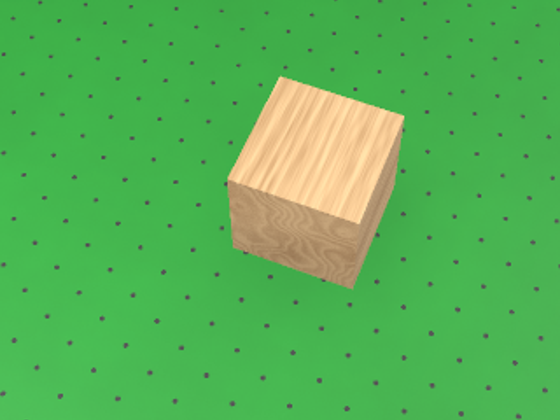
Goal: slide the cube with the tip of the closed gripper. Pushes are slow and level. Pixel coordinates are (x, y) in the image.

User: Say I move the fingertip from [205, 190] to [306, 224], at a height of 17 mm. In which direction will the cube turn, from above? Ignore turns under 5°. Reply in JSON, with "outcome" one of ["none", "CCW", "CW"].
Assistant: {"outcome": "CCW"}
